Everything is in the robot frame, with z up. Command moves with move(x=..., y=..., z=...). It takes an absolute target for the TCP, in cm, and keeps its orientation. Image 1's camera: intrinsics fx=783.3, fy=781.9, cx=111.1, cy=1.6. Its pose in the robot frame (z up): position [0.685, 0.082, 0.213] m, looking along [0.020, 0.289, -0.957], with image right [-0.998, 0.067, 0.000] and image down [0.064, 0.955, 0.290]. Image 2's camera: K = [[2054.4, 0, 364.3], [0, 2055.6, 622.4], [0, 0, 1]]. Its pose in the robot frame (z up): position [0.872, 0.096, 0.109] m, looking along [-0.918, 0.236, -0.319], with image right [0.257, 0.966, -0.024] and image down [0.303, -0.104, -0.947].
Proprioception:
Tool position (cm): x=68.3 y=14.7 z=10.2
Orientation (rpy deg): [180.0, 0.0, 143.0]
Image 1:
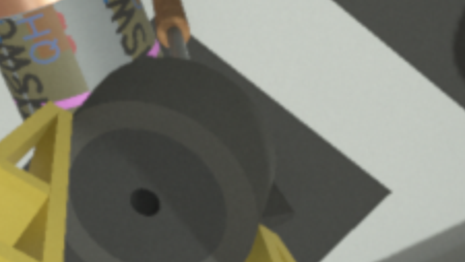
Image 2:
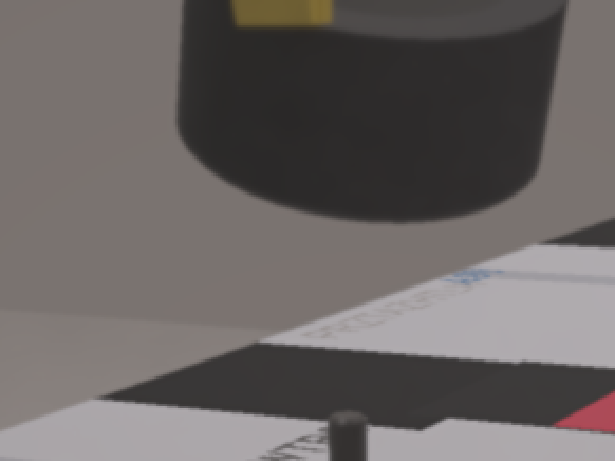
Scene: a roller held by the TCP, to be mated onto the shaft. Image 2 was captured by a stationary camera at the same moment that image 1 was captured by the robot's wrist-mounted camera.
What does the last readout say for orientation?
[180.0, 0.0, 143.0]

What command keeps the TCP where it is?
move(x=68.3, y=14.7, z=10.2)
